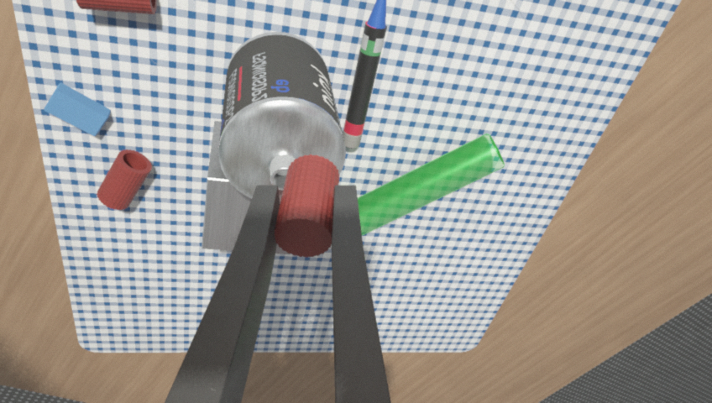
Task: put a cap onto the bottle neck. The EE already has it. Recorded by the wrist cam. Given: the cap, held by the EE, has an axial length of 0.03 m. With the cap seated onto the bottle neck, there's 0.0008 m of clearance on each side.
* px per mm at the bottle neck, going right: 2.5
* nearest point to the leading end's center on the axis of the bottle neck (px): (287, 212)
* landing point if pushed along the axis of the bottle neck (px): (309, 143)
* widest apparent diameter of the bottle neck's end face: 29 px
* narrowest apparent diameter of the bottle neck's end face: 22 px
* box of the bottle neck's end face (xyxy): [270, 168, 299, 190]
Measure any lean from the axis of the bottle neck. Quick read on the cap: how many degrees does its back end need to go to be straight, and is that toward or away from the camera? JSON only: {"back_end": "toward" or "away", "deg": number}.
{"back_end": "toward", "deg": 5}
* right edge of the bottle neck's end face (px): (299, 178)
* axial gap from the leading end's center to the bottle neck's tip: 20 mm
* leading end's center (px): (313, 174)
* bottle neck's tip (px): (285, 179)
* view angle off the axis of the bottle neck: 37°
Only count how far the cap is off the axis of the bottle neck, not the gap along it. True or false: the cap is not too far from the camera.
True
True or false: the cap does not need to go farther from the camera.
False
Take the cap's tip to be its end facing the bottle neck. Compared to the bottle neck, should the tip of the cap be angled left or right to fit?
Left.
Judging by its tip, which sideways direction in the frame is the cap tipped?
Right
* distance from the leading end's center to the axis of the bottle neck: 20 mm
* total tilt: 12°
